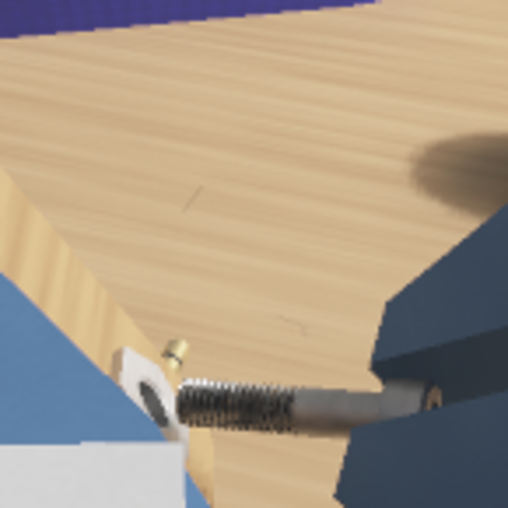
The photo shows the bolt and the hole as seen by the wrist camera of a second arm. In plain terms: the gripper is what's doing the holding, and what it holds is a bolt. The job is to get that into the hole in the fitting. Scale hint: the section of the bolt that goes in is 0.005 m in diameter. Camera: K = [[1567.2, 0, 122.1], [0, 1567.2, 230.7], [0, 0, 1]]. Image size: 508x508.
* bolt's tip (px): [184, 402]
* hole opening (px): [156, 402]
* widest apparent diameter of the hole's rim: 52 px
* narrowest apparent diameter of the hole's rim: 19 px
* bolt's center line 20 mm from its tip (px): [375, 417]
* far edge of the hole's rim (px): [164, 398]
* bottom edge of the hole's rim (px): [169, 425]
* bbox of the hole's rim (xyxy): [140, 379, 171, 425]
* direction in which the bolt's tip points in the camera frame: [-0.90, -0.03, 0.43]
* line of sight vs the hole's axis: 69°
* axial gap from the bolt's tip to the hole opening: 3 mm
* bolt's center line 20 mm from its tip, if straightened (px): [351, 306]
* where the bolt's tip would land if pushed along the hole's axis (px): [162, 414]
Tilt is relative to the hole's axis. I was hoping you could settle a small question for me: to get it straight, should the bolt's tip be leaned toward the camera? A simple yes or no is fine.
Yes
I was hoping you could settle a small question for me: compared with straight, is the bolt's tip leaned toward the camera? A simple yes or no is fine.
No
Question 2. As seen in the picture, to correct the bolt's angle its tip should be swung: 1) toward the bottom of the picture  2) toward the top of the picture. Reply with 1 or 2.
1
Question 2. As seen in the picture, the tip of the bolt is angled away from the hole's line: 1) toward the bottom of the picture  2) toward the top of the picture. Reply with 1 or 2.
2
